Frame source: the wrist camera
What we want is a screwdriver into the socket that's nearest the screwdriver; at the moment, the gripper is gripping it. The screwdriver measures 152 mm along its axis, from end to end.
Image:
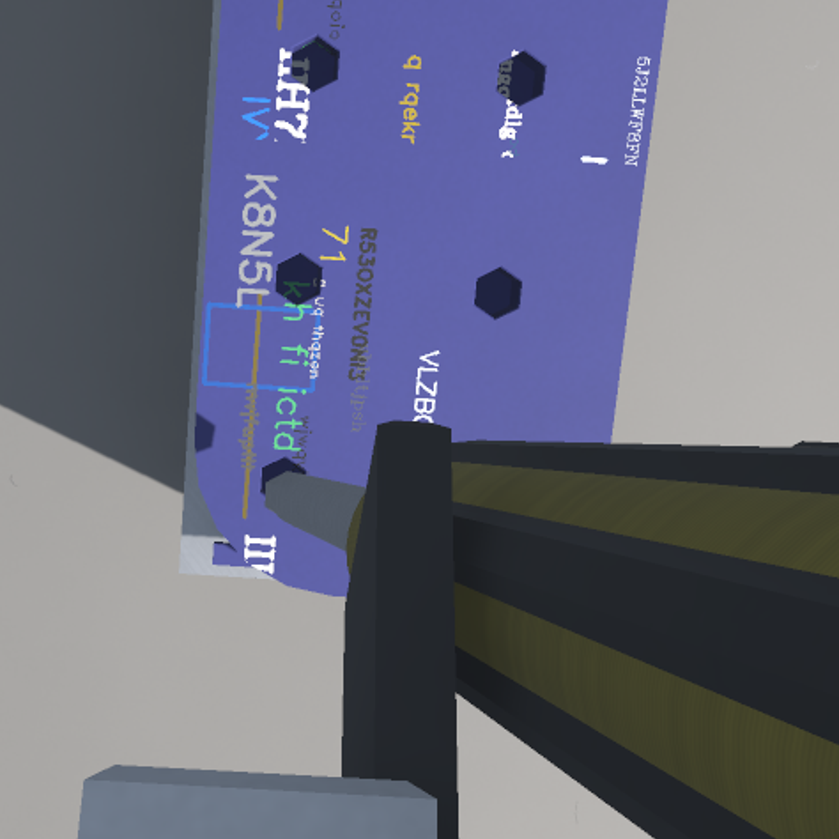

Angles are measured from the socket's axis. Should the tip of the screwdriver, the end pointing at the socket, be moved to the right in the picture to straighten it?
Yes

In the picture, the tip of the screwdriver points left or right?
left

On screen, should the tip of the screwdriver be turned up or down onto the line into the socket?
up

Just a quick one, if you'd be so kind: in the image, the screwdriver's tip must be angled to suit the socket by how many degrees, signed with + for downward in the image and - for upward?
-7°
